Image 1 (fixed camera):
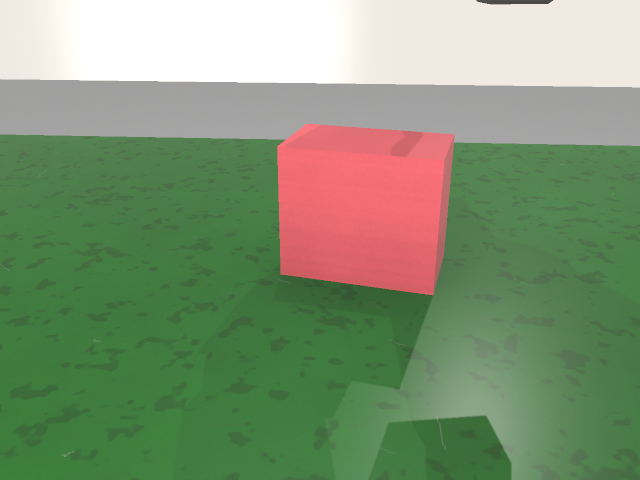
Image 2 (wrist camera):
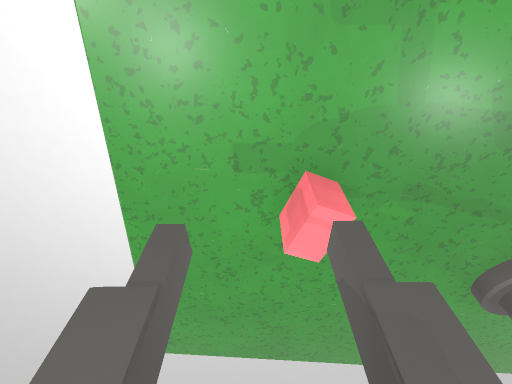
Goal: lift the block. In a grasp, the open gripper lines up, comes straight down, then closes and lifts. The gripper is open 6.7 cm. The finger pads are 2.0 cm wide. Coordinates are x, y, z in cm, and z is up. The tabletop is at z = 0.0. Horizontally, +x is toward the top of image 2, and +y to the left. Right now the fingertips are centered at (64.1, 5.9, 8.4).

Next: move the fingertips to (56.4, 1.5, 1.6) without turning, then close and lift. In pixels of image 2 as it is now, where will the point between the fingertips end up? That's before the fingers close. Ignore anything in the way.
(305, 240)

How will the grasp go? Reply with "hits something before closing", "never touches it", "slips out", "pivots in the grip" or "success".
slips out
